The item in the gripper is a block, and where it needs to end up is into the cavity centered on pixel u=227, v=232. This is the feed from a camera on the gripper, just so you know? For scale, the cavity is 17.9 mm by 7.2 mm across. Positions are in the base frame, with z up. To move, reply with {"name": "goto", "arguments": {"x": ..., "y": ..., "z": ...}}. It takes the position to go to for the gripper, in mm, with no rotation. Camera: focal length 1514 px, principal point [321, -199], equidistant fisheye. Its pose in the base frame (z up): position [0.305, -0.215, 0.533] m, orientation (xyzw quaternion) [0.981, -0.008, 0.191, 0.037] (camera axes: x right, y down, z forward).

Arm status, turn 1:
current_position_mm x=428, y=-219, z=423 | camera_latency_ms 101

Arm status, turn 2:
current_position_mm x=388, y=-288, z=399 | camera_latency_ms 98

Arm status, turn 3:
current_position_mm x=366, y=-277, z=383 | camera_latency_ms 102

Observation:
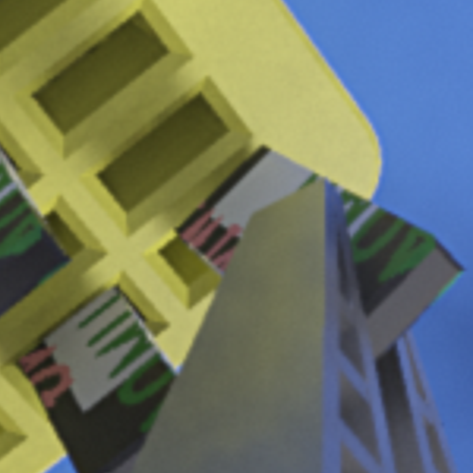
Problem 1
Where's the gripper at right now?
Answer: x=366, y=-277, z=383
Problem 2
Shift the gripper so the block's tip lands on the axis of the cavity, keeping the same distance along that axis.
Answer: {"name": "goto", "arguments": {"x": 367, "y": -283, "z": 383}}
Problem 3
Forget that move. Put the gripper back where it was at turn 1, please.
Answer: {"name": "goto", "arguments": {"x": 428, "y": -219, "z": 423}}
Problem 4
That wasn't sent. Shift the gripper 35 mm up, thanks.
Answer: {"name": "goto", "arguments": {"x": 366, "y": -277, "z": 418}}
